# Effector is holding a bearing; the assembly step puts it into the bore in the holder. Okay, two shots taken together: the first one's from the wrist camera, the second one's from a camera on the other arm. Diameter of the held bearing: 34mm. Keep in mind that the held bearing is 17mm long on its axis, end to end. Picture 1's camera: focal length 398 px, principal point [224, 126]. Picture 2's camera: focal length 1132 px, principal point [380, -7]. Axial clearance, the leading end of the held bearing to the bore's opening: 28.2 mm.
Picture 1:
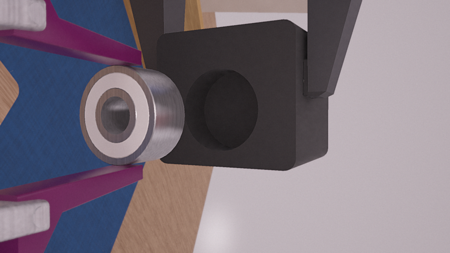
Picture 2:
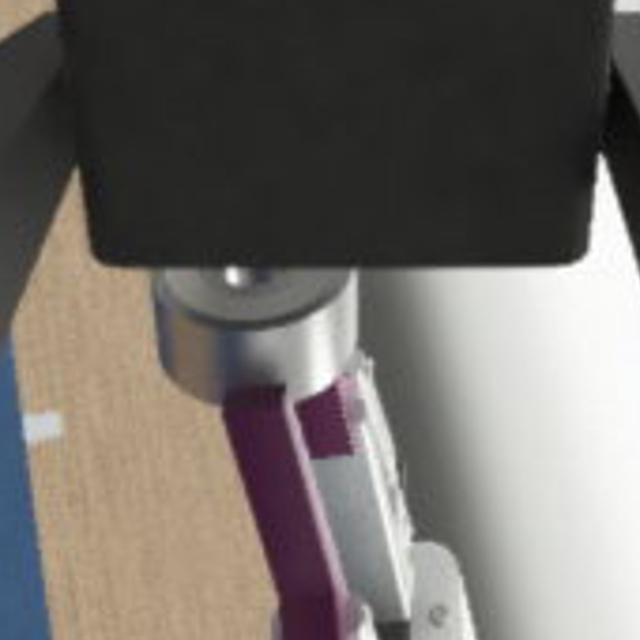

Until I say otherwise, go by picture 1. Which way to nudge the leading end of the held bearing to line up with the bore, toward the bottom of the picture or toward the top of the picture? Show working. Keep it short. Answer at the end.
Leading end at [146, 115], bore at [219, 109]
Gap along the axis ≈ 28.2 mm
Pushed straight in, it lands at [188, 115]
Its miss has a component of 5.2 px toward the bottom of the picture
Scale that way ≈ 2.35 px/mm
Offset = 5.2 / 2.35 = 2.2 mm
Final answer: Up

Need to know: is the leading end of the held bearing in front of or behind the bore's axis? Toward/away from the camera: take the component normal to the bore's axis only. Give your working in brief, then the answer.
Picture 1: leading end at [146, 115], bore at [219, 109]
Picture 2: leading end at [253, 259], bore at [345, 121]
Let g be the gap along the axis, d the offset away from picture 1's camera, and s the offset downward in picture 1
s ≈ 2.2 mm
In picture 1 it looks 27.1 mm out along the axis: 0.47 g + 0.88 d - 0.01 s = 27.1
In picture 2 it looks 22.4 mm out along the axis: 0.84 g - 0.01 d - 0.54 s = 22.4
Solving: g = 28.3 mm, d = 15.7 mm
Final answer: Behind

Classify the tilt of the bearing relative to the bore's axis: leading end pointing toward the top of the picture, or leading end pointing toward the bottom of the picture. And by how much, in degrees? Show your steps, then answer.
Leading end at [146, 115]
10 mm back along its center line: [128, 115]
If it were straight, that would be at [128, 115]
The difference has a component of 0.1 px toward the bottom of the picture
At about 2.86 px/mm, that's 0.1 / 2.86 = 0.0 mm
Its back end leans asin(0.0 / 10) = 0° that way
Final answer: 0°
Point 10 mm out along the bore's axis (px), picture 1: [207, 109]
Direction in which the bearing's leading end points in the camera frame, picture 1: [0.47, -0.03, 0.88]
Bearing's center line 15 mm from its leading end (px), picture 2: [256, 328]
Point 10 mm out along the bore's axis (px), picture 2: [346, 175]
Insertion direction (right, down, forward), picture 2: [0.00, -0.90, -0.44]
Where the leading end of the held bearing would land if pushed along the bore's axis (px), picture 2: [244, 114]

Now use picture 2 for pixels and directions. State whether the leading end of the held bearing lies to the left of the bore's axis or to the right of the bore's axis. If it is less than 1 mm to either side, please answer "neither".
Left
